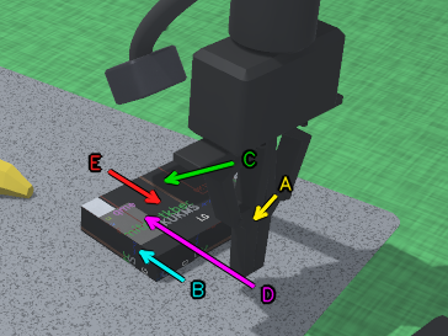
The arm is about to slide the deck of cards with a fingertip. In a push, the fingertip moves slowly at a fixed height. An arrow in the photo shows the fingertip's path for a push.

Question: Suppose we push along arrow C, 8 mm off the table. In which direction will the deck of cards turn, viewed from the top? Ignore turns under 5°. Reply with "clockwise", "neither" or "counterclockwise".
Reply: counterclockwise
